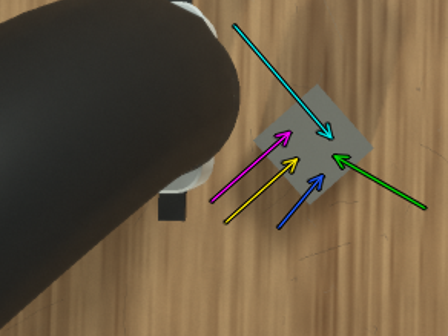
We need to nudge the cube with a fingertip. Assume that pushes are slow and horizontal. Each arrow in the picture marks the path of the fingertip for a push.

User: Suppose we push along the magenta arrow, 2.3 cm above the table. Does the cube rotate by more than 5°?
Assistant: Yes.
